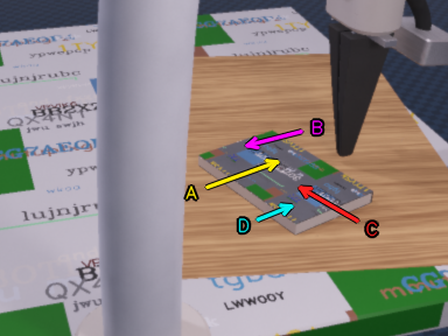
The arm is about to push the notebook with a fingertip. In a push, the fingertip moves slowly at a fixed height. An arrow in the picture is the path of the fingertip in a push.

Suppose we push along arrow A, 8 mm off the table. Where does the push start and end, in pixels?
From (207, 187) to (277, 162)

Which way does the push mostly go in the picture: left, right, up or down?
right

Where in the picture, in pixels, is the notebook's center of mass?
(282, 178)

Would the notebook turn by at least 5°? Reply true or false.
true
